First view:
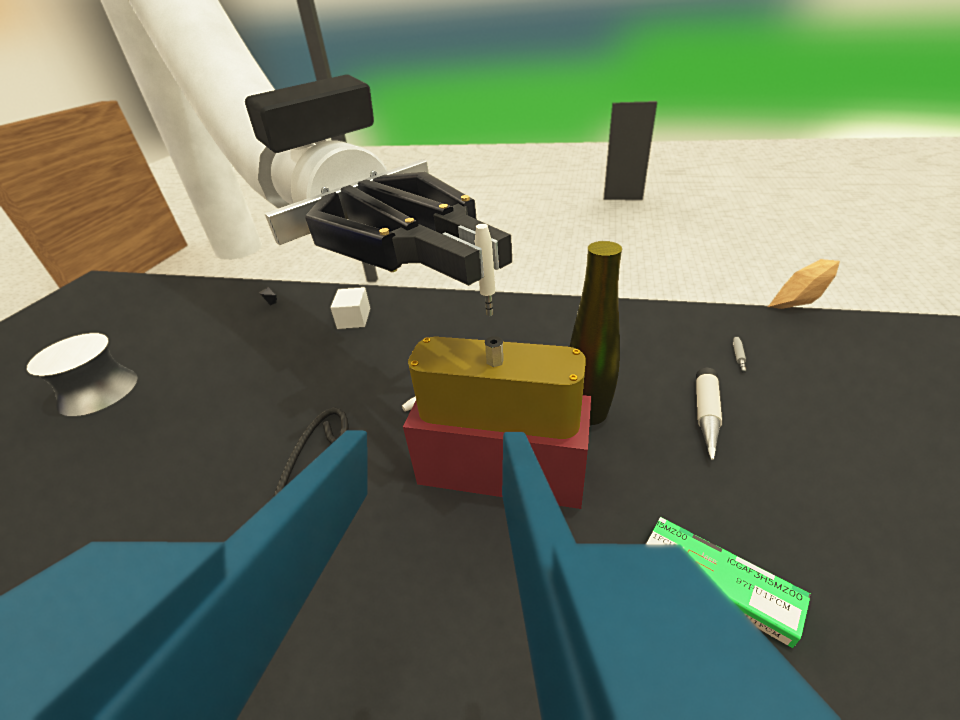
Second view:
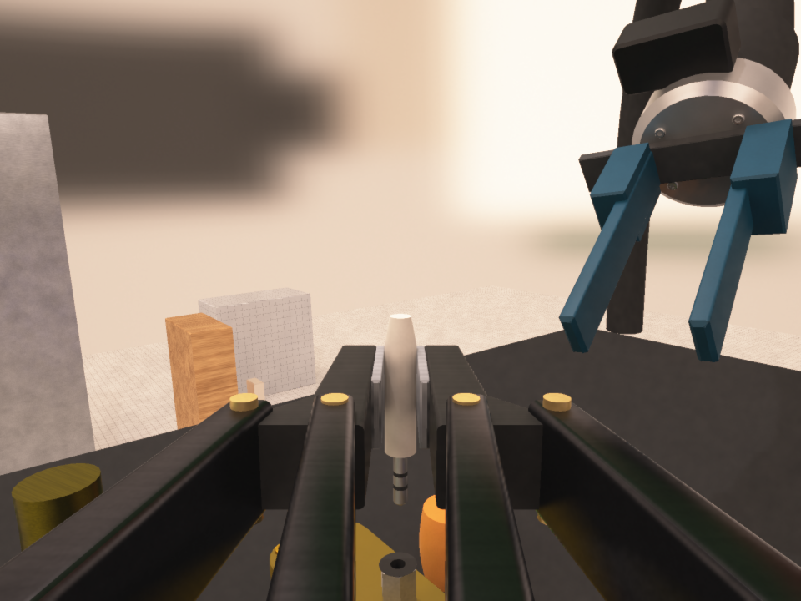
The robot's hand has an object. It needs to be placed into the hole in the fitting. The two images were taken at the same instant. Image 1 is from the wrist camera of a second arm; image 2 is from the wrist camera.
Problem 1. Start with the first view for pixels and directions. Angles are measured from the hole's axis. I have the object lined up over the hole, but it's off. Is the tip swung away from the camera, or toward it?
Away from the camera.
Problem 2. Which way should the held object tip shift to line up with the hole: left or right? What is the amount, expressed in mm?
Right, 1 mm
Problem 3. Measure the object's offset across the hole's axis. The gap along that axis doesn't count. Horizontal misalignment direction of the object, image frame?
left
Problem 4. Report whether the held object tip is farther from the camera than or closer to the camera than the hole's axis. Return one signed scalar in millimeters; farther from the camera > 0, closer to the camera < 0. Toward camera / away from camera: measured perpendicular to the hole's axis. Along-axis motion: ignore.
0
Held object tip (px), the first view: (489, 314)
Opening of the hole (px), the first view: (493, 341)
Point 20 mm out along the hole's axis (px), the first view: (491, 310)
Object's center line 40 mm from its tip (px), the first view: (483, 242)
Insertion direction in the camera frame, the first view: [0.07, 0.78, 0.62]
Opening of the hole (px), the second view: (397, 564)
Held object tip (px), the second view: (400, 502)
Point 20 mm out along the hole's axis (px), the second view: (395, 493)
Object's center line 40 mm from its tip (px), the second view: (400, 349)
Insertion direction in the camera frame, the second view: [0.03, 0.98, 0.19]
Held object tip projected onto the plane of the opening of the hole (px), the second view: (402, 565)
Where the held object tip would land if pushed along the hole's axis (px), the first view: (491, 342)
